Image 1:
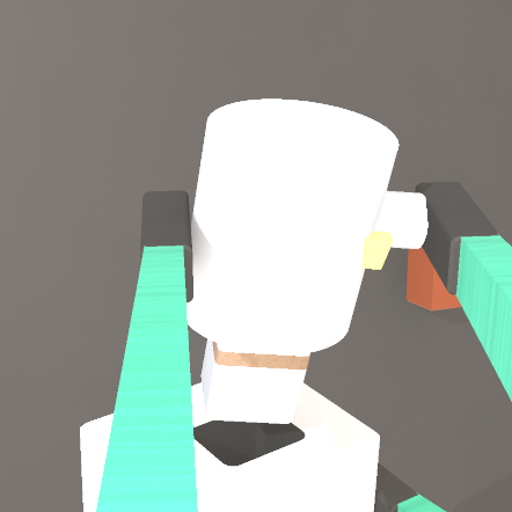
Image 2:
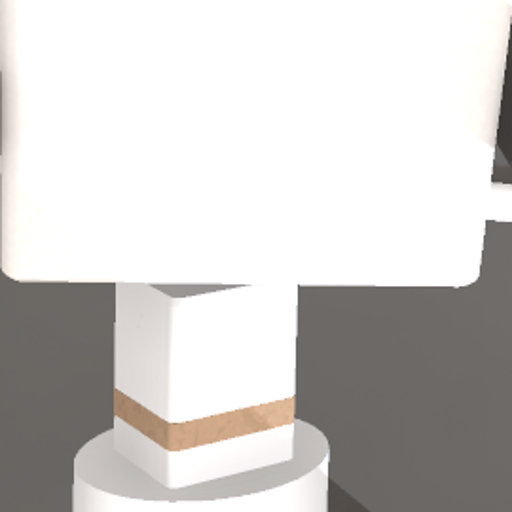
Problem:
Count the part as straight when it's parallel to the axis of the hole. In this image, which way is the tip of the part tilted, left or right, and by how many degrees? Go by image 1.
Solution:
Left, 7.8 degrees

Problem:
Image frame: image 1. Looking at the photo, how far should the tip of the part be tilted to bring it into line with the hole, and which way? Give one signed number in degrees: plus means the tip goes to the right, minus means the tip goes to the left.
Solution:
7.8°

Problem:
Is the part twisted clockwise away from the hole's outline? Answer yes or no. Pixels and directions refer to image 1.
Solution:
Yes

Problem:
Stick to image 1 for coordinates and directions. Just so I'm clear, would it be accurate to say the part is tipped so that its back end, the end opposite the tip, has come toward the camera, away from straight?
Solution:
Yes

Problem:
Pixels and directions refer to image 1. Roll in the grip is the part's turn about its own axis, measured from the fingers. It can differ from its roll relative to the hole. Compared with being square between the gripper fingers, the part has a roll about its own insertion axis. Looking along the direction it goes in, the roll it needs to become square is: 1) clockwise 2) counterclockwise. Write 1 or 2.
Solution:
1

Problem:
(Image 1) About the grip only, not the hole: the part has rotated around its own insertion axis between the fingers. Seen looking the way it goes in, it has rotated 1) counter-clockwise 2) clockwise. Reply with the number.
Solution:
1

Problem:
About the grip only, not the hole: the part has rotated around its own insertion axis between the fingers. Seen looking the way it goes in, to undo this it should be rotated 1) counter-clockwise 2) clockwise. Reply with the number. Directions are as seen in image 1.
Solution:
2
